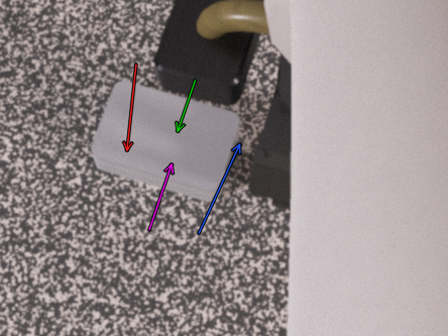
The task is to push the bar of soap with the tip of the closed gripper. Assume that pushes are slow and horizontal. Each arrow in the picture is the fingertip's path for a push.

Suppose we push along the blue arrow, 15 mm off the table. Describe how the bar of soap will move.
It slides, and turns counterclockwise by about 40° (seen from above).
